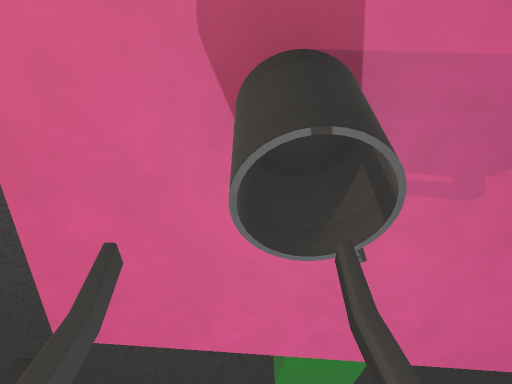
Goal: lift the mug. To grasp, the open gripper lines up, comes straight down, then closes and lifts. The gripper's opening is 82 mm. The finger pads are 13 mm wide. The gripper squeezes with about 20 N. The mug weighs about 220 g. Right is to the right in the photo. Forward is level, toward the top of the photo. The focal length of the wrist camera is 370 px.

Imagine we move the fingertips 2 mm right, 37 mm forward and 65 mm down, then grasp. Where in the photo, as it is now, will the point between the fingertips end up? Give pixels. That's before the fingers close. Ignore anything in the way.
(235, 89)

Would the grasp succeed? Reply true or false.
false
